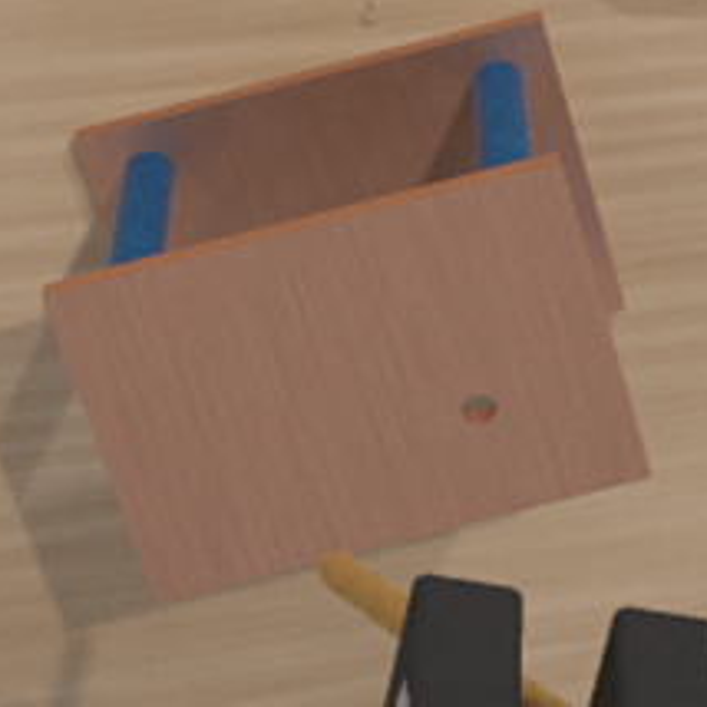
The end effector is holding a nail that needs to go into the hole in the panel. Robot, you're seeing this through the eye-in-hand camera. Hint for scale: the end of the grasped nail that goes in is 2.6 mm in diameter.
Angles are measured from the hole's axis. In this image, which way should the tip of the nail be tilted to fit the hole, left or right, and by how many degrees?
Right, 18 degrees
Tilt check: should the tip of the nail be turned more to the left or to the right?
right
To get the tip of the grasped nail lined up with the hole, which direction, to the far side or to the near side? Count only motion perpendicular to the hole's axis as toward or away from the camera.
Far side
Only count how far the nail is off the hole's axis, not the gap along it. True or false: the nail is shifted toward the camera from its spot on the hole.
True
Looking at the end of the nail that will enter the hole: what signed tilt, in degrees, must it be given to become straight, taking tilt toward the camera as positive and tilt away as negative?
29°
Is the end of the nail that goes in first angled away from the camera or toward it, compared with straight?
away
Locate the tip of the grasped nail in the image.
[322, 559]
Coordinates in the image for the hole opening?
[478, 409]
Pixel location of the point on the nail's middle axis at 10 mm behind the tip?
[362, 588]
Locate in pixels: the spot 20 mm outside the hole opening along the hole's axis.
[488, 575]
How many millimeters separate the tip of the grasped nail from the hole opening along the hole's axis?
30.3 mm
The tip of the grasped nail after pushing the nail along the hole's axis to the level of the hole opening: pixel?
[329, 305]
